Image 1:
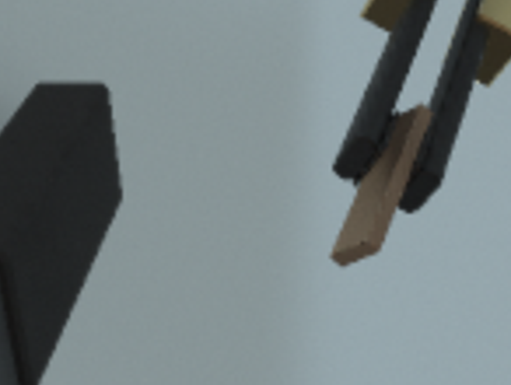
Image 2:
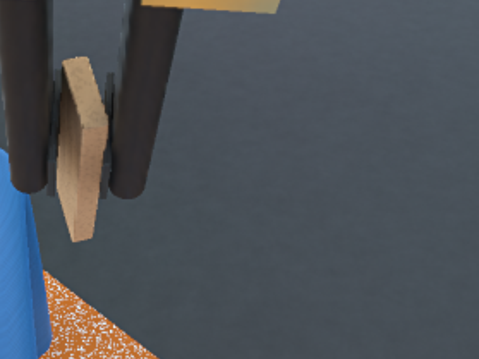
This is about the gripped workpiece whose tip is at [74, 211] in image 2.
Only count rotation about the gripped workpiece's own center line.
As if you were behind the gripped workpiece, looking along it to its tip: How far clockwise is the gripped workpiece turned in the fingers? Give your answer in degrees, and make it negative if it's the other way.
-18
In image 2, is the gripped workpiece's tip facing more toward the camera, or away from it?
Away
